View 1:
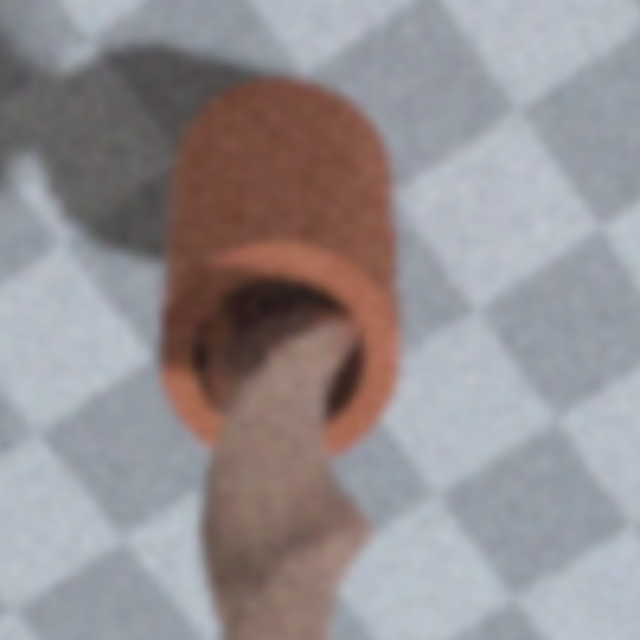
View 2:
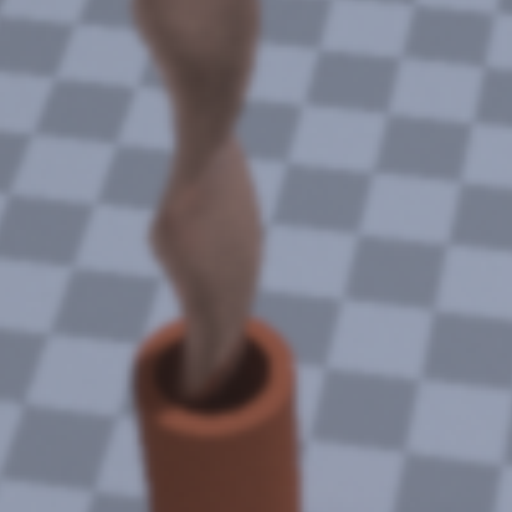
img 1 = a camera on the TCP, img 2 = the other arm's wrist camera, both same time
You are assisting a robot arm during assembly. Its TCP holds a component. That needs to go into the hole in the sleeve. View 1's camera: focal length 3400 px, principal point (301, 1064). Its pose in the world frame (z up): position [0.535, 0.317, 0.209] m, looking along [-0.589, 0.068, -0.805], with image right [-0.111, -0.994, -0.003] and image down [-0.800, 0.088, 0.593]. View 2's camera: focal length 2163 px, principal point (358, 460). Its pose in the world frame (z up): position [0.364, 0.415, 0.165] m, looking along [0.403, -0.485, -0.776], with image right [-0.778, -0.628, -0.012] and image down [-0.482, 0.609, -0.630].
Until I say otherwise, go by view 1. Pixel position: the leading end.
(283, 350)
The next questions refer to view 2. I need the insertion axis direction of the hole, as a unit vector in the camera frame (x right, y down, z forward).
[0.01, 0.63, 0.78]
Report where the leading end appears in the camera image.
(210, 364)
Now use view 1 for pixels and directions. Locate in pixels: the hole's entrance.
(279, 358)
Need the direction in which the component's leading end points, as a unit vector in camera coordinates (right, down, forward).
[-0.01, -0.62, 0.78]
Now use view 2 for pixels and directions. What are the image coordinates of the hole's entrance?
(213, 371)
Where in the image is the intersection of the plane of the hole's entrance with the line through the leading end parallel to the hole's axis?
(210, 366)
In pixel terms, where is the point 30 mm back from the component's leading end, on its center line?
(199, 101)
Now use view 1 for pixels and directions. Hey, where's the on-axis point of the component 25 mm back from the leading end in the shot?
(287, 570)
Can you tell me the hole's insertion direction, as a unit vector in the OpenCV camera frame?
[0.00, -0.59, 0.81]
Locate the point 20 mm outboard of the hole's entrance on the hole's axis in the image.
(276, 517)
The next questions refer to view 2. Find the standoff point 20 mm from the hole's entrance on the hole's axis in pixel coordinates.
(196, 201)
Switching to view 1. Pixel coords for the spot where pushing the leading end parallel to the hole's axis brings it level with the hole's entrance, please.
(283, 348)
